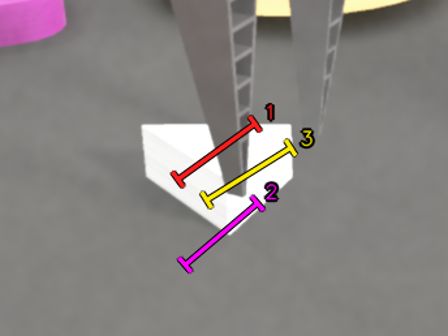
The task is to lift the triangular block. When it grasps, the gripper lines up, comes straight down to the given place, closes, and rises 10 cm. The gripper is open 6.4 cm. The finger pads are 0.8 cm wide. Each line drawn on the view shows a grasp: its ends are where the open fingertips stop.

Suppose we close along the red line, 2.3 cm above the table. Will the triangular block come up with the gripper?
Yes
